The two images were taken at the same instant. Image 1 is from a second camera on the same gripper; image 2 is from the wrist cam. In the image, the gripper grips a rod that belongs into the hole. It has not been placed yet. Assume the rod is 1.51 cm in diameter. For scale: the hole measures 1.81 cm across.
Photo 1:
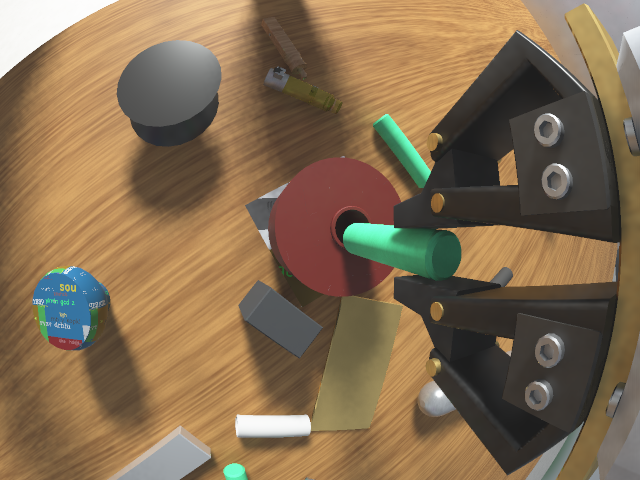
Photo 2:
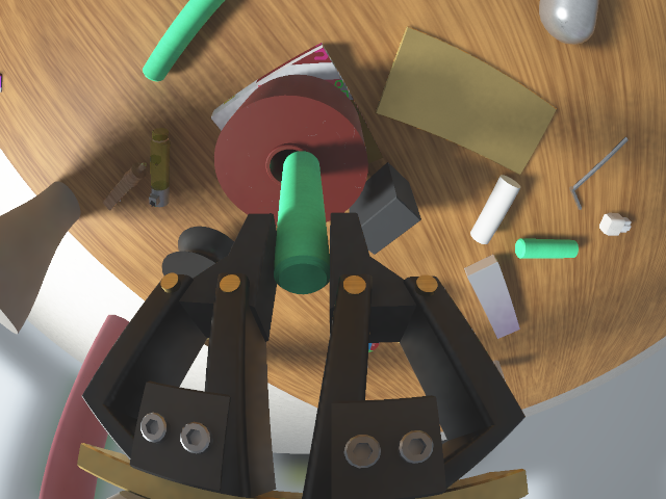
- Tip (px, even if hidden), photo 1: (356, 238)
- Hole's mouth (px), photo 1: (352, 228)
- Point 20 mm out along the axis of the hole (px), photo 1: (371, 226)
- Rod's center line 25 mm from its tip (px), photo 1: (383, 243)
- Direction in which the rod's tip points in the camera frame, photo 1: [-0.31, -0.09, 0.95]
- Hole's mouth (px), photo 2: (290, 167)
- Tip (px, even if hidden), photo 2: (301, 165)
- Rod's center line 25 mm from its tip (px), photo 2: (301, 198)
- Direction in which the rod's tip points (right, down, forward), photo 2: [-0.09, -0.69, 0.71]
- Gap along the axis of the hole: 0.8 mm
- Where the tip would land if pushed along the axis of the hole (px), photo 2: (301, 164)
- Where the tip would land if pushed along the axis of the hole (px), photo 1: (355, 238)

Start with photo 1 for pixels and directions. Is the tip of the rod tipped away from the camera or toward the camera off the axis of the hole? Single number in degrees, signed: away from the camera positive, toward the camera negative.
-2

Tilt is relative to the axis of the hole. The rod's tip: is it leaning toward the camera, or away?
toward

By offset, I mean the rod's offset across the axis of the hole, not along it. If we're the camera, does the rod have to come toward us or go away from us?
toward us

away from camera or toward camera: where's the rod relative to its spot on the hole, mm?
away from camera, 1.1 mm

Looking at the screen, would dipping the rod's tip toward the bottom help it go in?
Yes

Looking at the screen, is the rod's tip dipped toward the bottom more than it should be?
No

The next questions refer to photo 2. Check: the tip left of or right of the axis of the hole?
Right

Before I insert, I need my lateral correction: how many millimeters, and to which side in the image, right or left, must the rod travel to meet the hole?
4.5 mm, left
